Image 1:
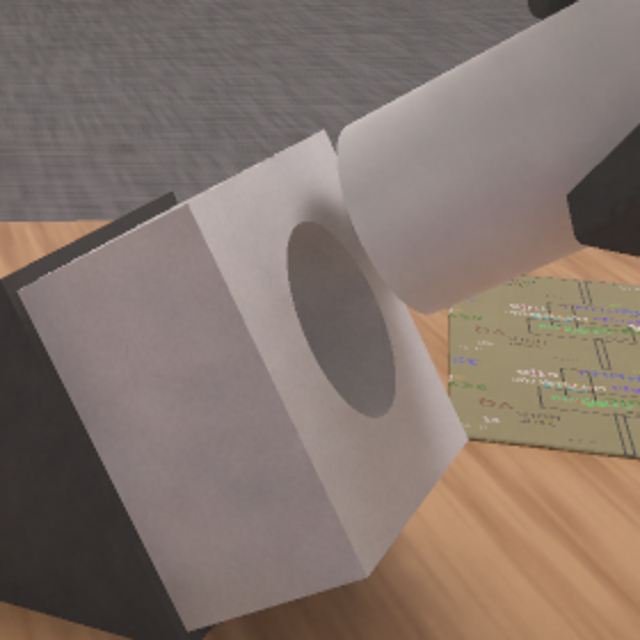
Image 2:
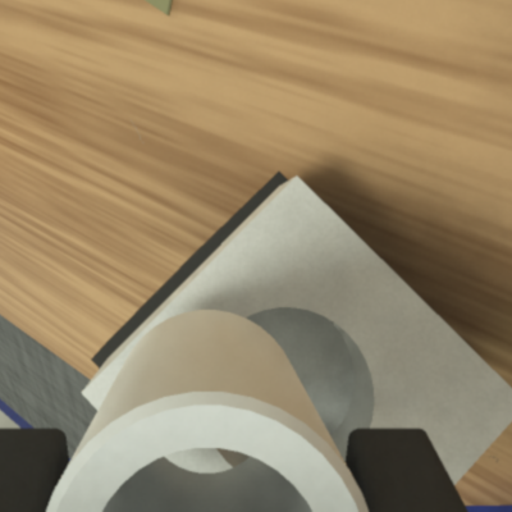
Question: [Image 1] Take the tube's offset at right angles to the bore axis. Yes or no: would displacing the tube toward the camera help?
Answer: Yes
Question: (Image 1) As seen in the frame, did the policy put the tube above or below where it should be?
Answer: Above
